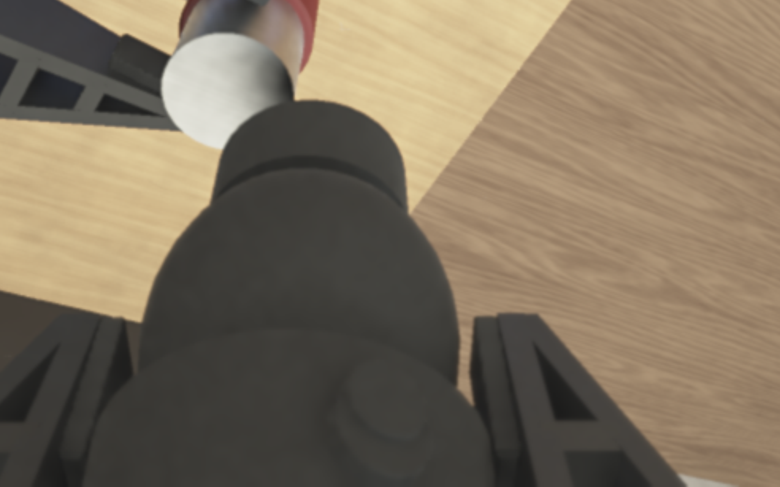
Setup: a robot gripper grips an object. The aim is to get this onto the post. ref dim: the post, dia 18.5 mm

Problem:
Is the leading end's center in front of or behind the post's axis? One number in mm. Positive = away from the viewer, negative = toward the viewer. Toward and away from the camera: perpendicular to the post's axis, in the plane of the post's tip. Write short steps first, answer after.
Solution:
Leading end at (311, 176), post at (228, 93)
Gap along the axis ≈ 11.2 mm
Pushed straight on, it lands at (316, 131)
Its miss has a component of 20.2 px away from the viewer
Scale that way ≈ 6.13 px/mm
Offset = 20.2 / 6.13 = 3.3 mm
=> 3.3
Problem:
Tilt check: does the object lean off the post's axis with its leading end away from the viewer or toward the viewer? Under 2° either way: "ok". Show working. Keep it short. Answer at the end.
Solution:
Leading end at (311, 176)
30 mm back along its center line: (299, 364)
If it were straight, that would be at (292, 351)
The difference has a component of 12.4 px away from the viewer
At about 7.56 px/mm, that's 12.4 / 7.56 = 1.6 mm
Its tail end leans asin(1.6 / 30) = 3° that way, so its leading end points toward the viewer
=> Toward
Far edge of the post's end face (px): (218, 148)
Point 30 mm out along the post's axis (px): (186, 229)
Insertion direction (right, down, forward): [0.02, -0.41, 0.91]
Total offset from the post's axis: 13.6 mm
